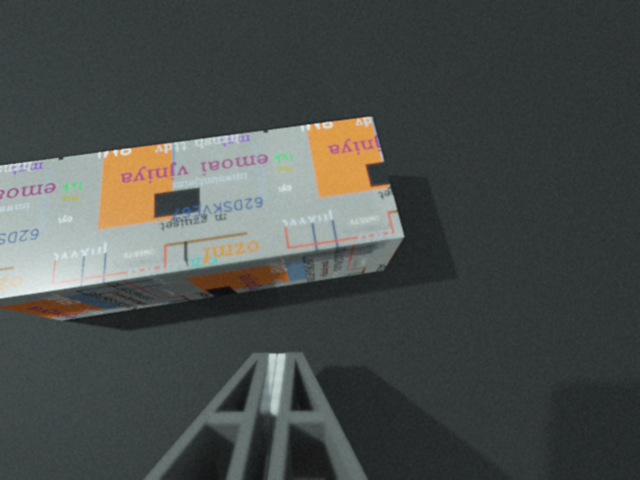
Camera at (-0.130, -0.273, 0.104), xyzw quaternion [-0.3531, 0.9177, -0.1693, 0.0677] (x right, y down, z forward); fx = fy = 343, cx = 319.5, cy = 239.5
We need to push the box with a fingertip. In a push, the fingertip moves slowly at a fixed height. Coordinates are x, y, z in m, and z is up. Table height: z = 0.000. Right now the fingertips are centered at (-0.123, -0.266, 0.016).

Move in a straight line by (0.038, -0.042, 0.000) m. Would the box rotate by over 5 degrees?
Yes.

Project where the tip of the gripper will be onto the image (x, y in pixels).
(287, 168)

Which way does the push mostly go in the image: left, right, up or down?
up

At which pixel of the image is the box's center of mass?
(209, 223)

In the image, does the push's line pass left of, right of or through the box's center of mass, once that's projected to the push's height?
Right of it
